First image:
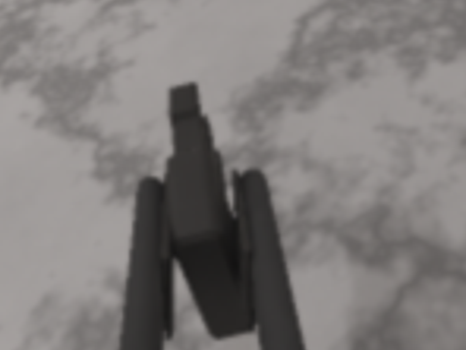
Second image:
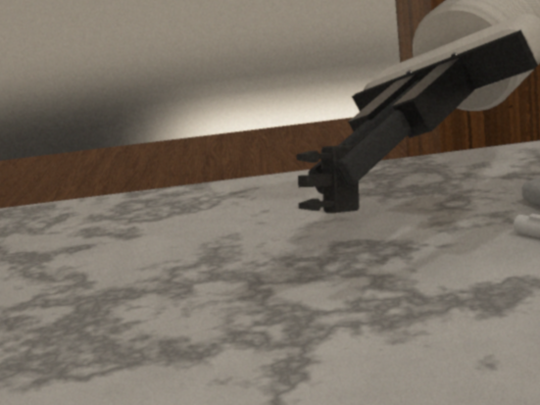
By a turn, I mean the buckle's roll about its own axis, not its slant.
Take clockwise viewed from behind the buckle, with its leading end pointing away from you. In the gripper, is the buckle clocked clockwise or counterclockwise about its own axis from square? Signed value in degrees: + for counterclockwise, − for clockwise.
11
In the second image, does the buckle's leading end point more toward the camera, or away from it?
toward
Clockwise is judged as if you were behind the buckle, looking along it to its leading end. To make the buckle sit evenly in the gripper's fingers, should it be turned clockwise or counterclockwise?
clockwise
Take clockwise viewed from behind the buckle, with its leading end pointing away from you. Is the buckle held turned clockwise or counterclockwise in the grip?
counterclockwise
